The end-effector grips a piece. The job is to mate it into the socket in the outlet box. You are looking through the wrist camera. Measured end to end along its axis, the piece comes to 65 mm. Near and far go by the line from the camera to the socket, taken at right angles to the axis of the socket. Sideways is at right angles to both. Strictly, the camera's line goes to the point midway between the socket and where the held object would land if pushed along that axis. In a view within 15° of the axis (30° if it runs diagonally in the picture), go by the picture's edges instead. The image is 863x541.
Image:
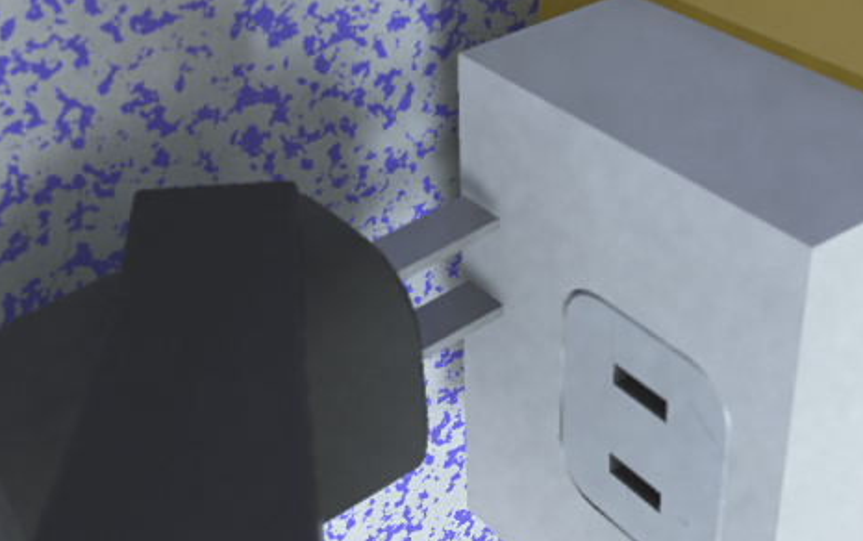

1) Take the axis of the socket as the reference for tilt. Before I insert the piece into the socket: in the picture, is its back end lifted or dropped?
Dropped
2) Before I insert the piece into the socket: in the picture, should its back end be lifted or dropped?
Lifted
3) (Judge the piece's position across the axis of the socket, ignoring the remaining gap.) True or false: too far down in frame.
False
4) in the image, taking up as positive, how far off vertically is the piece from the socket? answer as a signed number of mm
+25.2 mm
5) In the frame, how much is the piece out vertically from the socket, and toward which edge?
25.2 mm, toward the top edge
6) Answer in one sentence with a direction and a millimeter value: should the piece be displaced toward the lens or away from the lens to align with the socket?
It should be displaced 8.9 mm toward the lens.
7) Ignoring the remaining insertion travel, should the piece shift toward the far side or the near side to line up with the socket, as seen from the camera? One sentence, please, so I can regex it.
It should shift toward the near side.
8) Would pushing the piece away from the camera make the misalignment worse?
Yes
